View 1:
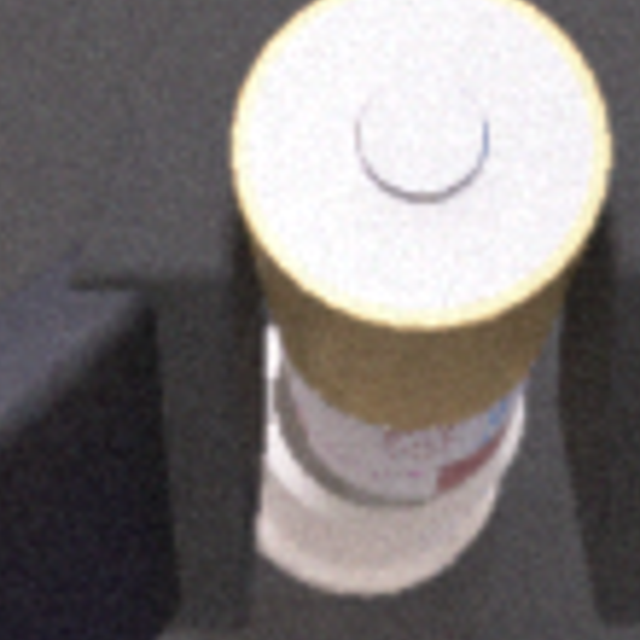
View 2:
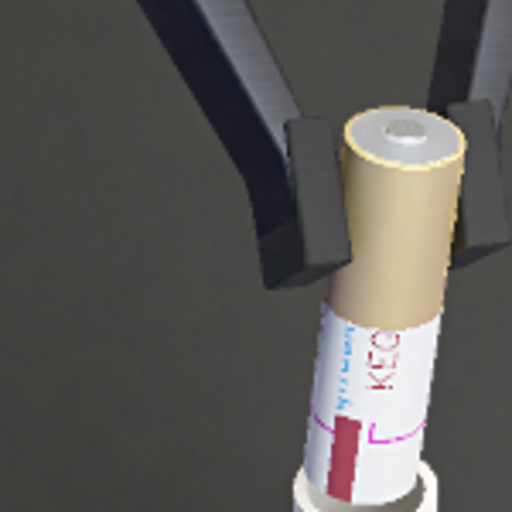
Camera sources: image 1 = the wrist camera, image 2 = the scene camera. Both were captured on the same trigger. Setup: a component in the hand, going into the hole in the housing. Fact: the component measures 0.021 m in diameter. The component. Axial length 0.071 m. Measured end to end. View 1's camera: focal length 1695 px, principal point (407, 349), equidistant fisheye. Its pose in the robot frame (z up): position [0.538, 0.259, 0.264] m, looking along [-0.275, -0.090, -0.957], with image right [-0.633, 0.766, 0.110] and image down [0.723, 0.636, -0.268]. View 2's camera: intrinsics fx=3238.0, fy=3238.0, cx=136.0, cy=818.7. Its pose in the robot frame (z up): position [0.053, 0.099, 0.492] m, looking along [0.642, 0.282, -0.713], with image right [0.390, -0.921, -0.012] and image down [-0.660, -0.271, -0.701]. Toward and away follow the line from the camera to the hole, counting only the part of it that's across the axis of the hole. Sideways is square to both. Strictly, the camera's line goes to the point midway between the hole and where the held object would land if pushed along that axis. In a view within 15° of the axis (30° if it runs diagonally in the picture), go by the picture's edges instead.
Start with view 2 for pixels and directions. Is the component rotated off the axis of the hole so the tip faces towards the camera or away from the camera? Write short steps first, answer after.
Tip at (359, 472)
50 mm back along its center line: (391, 237)
If it were straight, that would be at (370, 249)
The difference has a component of 14.2 px away from the camera
At about 3.37 px/mm, that's 14.2 / 3.37 = 4.2 mm
Its top leans asin(4.2 / 50) = 5° that way, so its tip points towards the camera
Answer: Towards
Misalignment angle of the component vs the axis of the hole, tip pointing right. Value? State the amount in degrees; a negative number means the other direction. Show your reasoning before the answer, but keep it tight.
Tip at (359, 472)
50 mm back along its center line: (391, 237)
If it were straight, that would be at (370, 249)
The difference has a component of 20.4 px right
At about 5.74 px/mm, that's 20.4 / 5.74 = 3.6 mm
Its top leans asin(3.6 / 50) = 4° that way, so its tip points left
Answer: -4
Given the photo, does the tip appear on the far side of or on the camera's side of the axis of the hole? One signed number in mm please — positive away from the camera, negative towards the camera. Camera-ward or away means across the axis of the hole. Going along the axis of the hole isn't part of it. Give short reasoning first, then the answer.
View 2: tip at (359, 472), hole at (365, 488)
View 1: tip at (405, 389), hole at (388, 397)
Let g be the gap along the axis, d the offset away from view 2's camera, and s the offset to the right in view 2
s ≈ -1.2 mm
In view 2 it looks 2.8 mm out along the axis: 0.77 g + 0.64 d = 2.8
In view 1 it looks 1.3 mm out along the axis: 0.26 g - 0.97 d - 0.01 s = 1.3
Solving: g = 3.9 mm, d = -0.3 mm
Answer: -0.3
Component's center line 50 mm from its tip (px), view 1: (415, 243)
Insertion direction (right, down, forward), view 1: [-0.11, 0.27, 0.96]
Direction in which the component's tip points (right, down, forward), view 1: [-0.01, 0.22, 0.98]
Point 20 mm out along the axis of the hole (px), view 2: (370, 403)
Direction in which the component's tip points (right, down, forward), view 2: [-0.07, 0.75, 0.65]
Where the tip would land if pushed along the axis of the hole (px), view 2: (359, 488)
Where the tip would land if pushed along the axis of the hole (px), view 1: (401, 399)
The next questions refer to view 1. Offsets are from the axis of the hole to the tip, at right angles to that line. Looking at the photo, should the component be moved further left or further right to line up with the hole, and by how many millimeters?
Further left, 1.2 mm
